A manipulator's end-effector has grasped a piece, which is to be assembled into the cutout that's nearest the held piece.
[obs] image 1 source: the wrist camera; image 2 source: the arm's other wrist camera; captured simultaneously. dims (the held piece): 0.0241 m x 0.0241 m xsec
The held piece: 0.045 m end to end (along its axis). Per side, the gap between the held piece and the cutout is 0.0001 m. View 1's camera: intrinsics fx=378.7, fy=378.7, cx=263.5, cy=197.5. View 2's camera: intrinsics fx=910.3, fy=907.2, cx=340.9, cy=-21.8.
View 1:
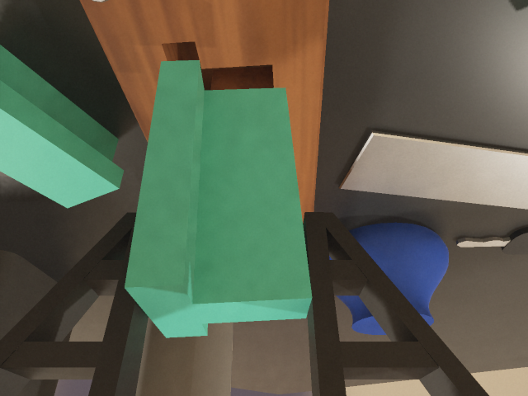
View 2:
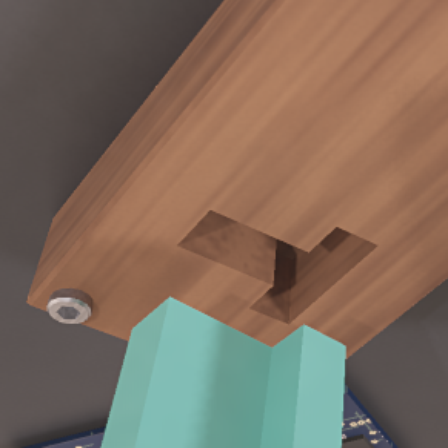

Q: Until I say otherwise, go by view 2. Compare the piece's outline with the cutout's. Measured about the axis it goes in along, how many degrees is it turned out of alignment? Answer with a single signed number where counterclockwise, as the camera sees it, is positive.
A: -4 degrees
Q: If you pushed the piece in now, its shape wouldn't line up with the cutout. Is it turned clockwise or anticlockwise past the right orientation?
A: It's turned clockwise past it.
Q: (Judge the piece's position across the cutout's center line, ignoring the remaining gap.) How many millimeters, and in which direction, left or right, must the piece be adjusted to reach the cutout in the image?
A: 4.5 mm, right
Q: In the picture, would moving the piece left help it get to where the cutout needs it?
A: No
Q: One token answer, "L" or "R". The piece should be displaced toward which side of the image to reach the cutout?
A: R
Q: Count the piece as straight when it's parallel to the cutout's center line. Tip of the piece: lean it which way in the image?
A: Left
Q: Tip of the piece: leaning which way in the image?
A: Right
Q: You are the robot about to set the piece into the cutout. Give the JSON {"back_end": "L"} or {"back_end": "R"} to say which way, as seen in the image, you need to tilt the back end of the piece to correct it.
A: {"back_end": "R"}
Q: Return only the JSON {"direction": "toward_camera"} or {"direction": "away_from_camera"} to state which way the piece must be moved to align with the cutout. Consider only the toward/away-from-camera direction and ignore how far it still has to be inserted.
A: {"direction": "toward_camera"}
